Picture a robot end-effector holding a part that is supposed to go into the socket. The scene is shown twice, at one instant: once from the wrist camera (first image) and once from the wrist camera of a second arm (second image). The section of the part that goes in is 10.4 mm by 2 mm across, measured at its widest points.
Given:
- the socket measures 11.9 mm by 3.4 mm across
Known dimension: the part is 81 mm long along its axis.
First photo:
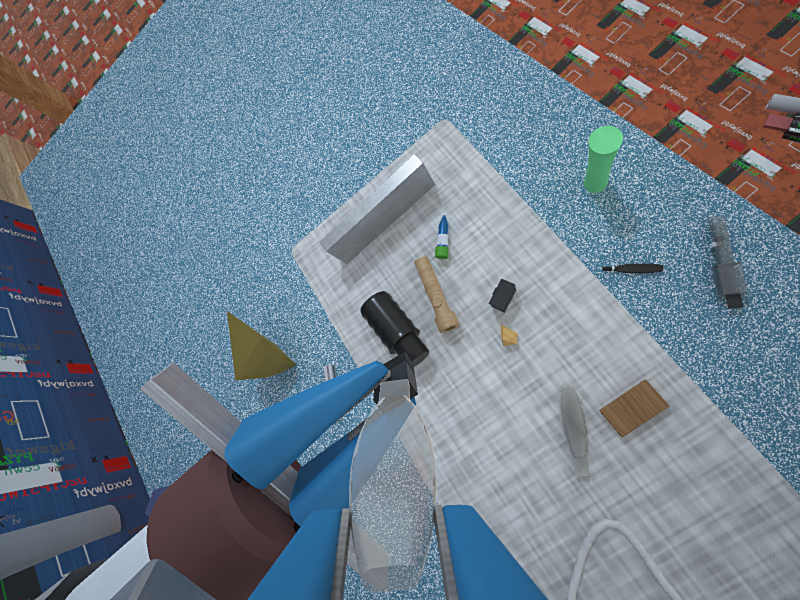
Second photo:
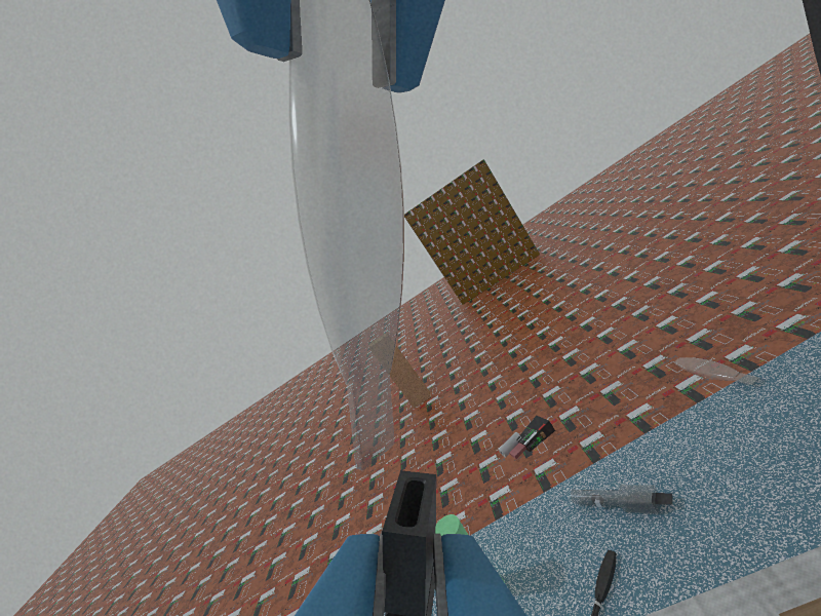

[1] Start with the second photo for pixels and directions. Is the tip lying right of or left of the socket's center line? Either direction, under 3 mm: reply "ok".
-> Left
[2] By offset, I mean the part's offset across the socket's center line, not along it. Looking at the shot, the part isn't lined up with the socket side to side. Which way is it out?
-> Left
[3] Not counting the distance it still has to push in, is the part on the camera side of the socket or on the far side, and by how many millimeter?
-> On the far side, 5.9 mm.
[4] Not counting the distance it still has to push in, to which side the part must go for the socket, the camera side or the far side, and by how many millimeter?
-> To the camera side, 5.9 mm.
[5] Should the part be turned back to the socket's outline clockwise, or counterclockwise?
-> counterclockwise
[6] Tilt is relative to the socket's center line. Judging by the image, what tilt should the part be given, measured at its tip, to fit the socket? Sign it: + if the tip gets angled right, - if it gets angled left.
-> -2.9°
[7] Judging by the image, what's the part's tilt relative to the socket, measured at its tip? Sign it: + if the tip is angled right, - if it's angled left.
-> 2.9°
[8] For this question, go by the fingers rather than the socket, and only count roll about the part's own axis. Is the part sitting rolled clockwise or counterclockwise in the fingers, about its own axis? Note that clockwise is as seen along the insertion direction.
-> Counterclockwise
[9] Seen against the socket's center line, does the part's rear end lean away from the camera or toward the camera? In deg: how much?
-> 0.9° away
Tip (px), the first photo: (394, 382)
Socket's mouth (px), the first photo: (395, 397)
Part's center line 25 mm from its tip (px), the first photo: (394, 415)
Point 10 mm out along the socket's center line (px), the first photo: (396, 410)
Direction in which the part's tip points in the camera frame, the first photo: [0.00, -0.20, 0.98]
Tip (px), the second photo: (376, 455)
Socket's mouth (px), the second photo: (411, 500)
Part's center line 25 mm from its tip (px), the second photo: (365, 332)
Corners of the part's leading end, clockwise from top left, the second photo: (355, 468), (387, 441), (394, 443), (363, 471)
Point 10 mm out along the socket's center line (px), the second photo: (411, 452)
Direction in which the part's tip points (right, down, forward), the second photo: [0.06, 0.97, 0.25]
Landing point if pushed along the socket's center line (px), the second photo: (376, 479)
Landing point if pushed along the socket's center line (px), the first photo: (394, 376)
